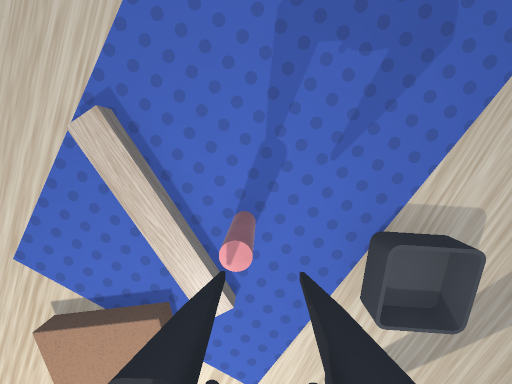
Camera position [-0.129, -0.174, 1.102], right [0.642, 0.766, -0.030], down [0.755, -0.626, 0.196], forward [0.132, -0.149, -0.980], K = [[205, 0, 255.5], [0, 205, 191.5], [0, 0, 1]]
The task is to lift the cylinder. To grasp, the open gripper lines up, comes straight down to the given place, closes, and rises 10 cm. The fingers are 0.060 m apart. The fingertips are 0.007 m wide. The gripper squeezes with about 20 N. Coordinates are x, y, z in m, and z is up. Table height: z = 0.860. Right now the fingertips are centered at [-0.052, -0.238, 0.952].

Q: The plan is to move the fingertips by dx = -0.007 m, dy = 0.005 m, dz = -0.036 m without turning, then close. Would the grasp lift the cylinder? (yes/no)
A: no

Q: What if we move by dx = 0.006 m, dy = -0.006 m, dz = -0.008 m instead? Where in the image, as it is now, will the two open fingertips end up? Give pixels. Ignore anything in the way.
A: [226, 278] and [296, 279]

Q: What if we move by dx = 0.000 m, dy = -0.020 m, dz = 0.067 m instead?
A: [173, 373] and [291, 376]

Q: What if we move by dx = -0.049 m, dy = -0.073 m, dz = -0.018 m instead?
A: [134, 271] and [199, 272]

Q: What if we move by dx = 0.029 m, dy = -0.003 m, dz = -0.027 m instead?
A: [248, 281] and [310, 282]
